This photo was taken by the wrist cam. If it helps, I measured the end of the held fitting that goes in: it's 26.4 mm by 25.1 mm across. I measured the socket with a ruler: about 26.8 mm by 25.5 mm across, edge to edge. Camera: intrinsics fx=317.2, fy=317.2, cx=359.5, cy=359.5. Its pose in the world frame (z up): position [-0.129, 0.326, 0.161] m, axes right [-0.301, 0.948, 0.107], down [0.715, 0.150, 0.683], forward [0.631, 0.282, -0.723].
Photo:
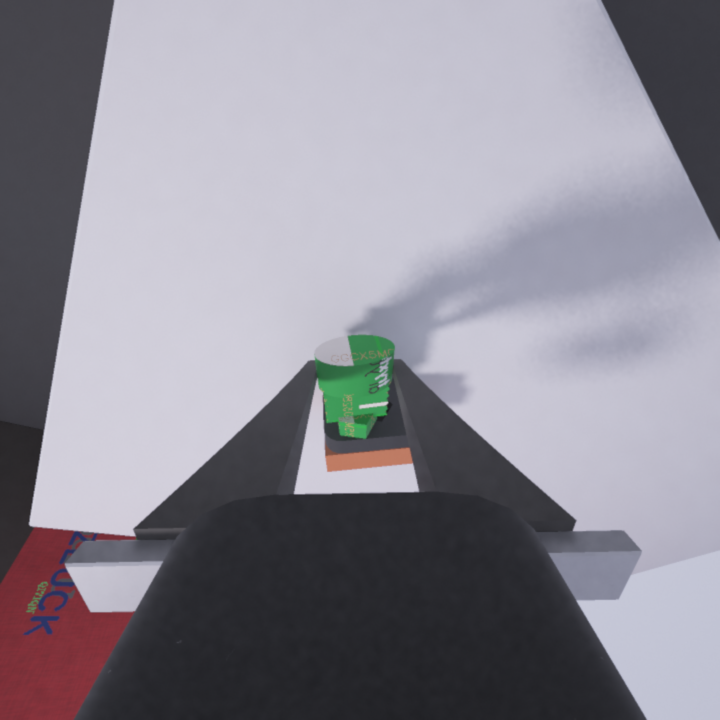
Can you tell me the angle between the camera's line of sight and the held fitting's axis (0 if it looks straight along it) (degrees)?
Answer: 35 deg
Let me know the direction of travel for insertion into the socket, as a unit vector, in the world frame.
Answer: [0.95, 0.30, 0.00]
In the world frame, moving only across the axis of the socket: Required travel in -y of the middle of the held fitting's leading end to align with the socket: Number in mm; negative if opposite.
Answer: -12.0
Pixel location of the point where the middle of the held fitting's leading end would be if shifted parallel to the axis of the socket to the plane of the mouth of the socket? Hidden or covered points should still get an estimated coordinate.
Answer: [355, 422]
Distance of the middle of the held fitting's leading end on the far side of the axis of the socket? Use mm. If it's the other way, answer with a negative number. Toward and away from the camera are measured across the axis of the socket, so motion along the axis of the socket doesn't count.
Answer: -14.1
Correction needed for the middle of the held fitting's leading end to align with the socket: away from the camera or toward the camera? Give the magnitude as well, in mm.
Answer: away, 14.1 mm
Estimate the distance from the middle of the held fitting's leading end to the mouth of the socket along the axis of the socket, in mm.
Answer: 0.2 mm
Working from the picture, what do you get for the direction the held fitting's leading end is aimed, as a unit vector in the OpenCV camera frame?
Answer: [0.00, 0.73, 0.69]
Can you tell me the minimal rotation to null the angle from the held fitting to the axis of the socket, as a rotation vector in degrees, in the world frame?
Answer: [0, 0, 0]
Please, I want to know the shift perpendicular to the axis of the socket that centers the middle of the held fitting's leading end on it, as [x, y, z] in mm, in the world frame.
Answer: [-3.8, 12.0, -12.5]
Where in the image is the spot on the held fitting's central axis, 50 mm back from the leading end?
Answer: [355, 367]
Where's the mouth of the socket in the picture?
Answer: [372, 406]
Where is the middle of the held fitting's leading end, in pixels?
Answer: [355, 422]
